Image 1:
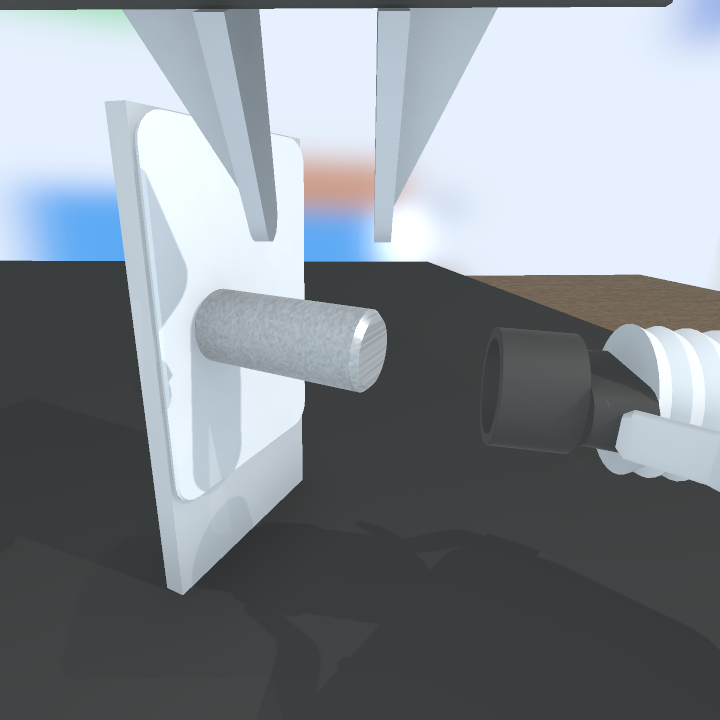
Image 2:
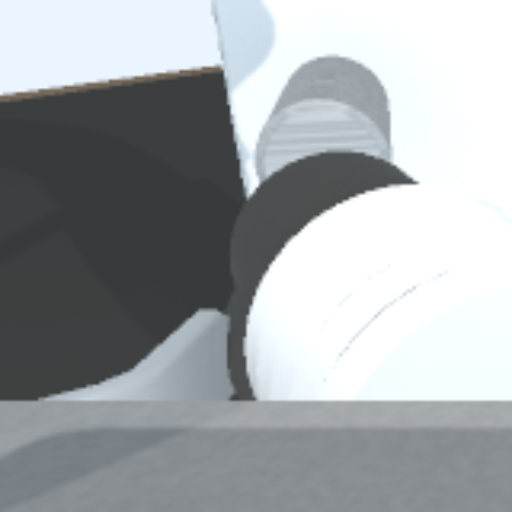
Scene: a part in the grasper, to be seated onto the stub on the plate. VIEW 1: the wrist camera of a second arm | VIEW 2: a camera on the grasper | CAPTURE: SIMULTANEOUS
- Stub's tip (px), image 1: [373, 352]
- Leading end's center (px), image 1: [489, 385]
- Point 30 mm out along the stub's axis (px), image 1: [473, 369]
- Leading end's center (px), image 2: [339, 250]
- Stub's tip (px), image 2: [324, 167]
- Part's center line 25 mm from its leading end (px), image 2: [387, 306]
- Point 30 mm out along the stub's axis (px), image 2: [314, 214]
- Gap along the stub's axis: 34.3 mm
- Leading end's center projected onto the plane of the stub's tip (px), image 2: [346, 191]
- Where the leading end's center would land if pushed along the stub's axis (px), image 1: [377, 364]

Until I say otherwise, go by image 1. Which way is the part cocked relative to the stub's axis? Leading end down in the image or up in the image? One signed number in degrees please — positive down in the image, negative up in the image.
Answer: 4.9

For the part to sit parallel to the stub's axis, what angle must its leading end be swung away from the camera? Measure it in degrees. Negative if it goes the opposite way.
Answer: 16.3

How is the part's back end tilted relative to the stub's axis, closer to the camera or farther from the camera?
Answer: Farther

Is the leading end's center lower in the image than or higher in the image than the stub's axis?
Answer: Lower

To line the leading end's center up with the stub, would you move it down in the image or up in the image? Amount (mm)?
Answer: 3.5 mm up

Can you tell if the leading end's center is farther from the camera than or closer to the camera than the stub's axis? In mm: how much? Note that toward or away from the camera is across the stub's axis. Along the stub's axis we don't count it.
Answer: 5.1 mm farther

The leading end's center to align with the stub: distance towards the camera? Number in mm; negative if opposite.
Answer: 5.1
